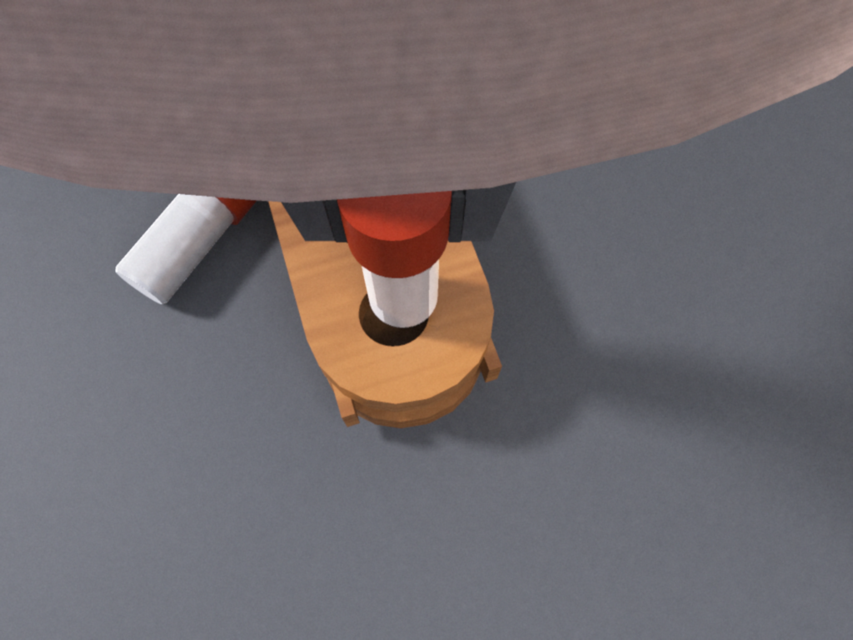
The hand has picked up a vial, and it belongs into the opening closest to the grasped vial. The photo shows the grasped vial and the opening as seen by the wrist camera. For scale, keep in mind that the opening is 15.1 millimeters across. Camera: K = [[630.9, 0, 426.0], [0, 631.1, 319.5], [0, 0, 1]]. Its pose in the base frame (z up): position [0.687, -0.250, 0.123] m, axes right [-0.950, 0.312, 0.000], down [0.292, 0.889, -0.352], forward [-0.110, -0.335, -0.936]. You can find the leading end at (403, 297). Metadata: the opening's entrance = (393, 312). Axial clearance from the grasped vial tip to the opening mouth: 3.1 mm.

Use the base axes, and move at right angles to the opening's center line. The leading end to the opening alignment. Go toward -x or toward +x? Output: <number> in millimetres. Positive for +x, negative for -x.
+2.7
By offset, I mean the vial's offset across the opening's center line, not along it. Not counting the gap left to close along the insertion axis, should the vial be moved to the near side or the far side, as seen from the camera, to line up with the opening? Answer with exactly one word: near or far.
near
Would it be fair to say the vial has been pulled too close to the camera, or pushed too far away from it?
pushed
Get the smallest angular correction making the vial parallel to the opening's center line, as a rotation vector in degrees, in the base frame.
[0, 0, 0]
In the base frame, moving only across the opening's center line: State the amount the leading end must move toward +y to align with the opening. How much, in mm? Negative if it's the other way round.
+1.6
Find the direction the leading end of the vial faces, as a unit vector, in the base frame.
[0.00, 0.00, -1.00]
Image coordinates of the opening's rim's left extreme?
(358, 316)
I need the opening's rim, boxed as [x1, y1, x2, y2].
[358, 280, 429, 346]
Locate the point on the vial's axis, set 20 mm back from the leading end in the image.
(399, 254)
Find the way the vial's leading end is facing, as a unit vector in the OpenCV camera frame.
[0.00, 0.35, 0.94]
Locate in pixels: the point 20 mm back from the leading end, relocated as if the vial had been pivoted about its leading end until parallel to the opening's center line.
(399, 254)
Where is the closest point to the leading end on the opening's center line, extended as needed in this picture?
(393, 307)
